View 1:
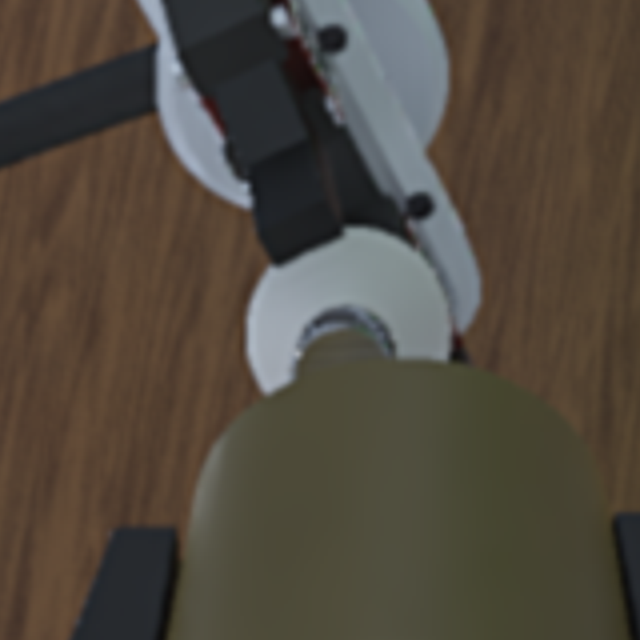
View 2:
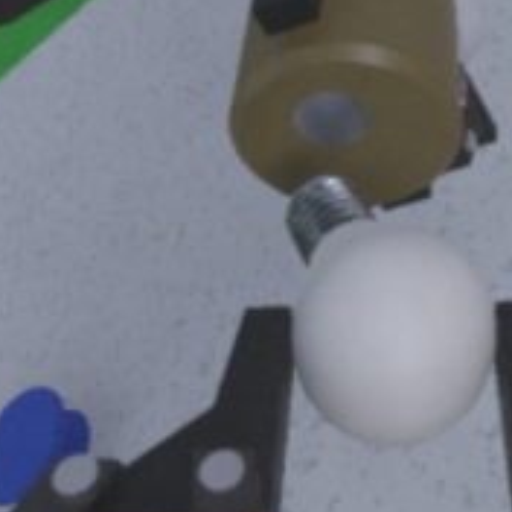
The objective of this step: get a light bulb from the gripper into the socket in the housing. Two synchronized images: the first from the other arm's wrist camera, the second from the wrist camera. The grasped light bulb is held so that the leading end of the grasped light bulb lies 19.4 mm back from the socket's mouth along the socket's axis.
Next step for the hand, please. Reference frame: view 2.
Tilt the light bulb's rear end 23.0° to the left and 15.8° away from the viewer, pivoting on its leading end. Move the light bulb 1.5 mm away from the viewer. Then guide it straight in.
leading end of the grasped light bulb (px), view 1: x=342, y=378
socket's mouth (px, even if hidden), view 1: x=347, y=506
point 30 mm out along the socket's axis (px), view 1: x=359, y=314
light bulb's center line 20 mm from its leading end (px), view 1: x=348, y=341
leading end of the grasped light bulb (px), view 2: x=321, y=207
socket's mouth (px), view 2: x=331, y=119
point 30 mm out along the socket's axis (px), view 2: x=317, y=274
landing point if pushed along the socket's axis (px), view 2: x=329, y=112
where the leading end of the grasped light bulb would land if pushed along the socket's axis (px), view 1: x=332, y=510
